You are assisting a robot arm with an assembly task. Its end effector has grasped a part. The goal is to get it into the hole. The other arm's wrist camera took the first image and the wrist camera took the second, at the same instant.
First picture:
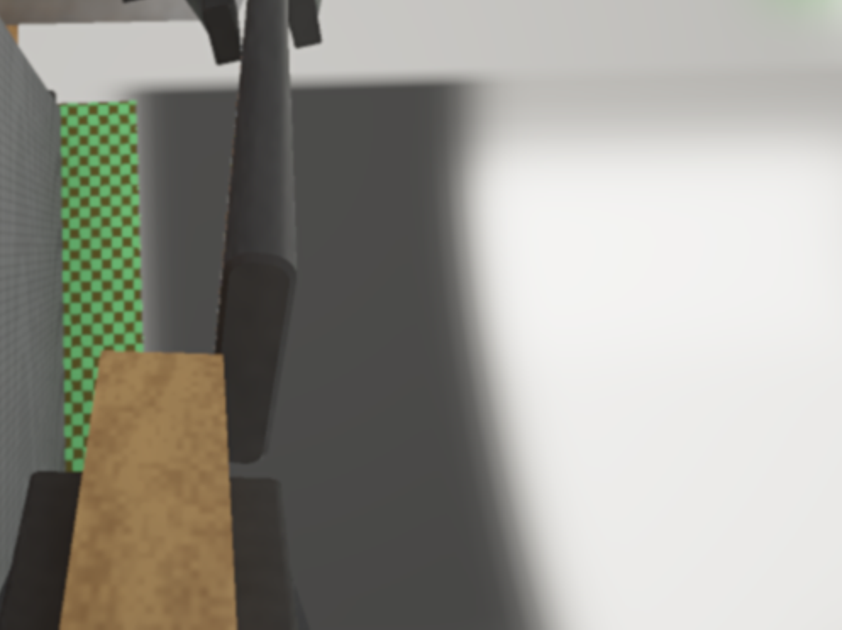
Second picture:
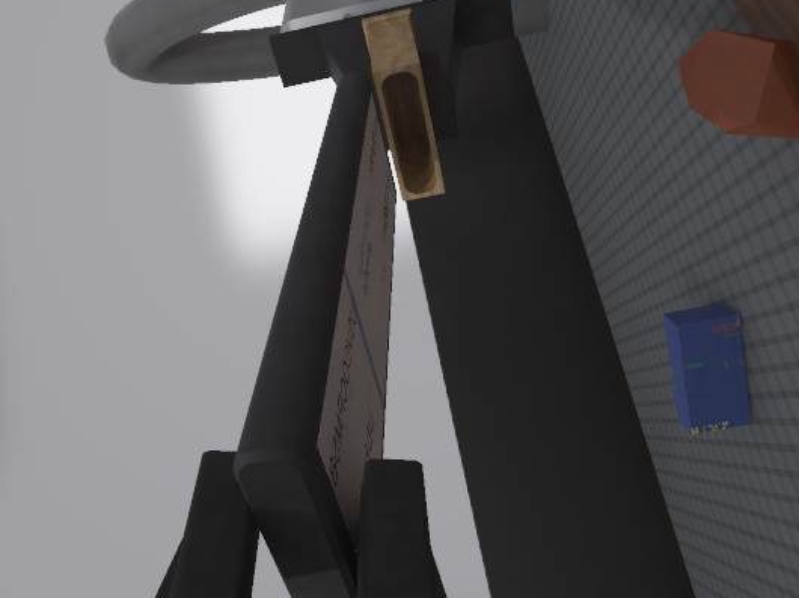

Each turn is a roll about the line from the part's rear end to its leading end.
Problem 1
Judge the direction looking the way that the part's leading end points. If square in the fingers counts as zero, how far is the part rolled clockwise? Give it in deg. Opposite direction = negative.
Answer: -17
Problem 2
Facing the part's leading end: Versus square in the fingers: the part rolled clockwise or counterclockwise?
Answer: Clockwise
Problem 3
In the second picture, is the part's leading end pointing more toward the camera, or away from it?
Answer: Away
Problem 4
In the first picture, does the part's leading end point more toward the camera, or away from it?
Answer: Toward
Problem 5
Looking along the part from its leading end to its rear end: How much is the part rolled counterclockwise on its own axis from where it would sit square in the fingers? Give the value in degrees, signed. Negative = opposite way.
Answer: -17
